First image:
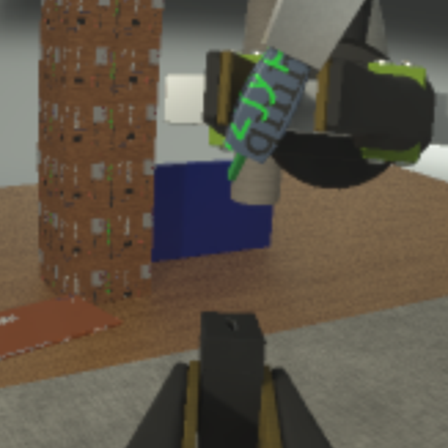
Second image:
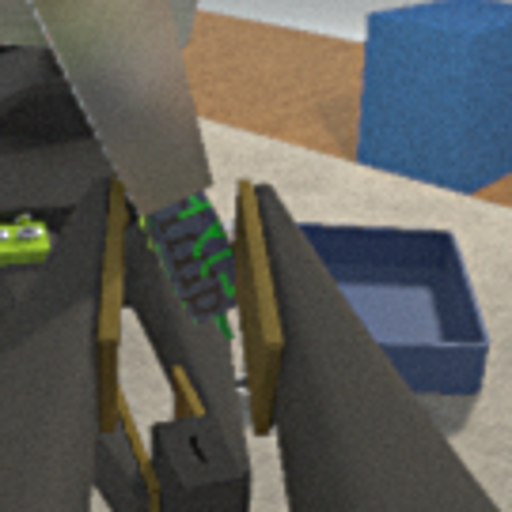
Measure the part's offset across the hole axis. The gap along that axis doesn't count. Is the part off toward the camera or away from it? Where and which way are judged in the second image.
toward
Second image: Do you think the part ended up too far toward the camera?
Yes
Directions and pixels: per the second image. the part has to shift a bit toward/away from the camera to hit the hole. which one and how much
away, 2.8 mm
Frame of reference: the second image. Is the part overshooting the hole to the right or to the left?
right
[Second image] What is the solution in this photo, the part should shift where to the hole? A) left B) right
A
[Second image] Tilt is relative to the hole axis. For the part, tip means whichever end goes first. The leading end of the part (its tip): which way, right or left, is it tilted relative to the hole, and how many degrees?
Right, 22.0°
